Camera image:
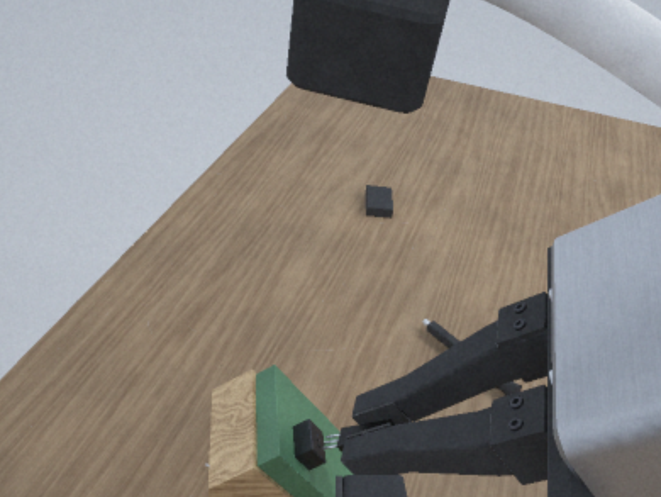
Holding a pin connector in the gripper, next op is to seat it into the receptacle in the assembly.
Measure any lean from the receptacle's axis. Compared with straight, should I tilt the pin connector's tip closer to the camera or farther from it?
Closer to the camera.

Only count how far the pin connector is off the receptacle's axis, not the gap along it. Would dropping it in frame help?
No

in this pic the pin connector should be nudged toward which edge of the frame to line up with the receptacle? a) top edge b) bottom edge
a

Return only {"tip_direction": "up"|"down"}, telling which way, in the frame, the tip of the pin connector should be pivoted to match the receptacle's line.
{"tip_direction": "down"}
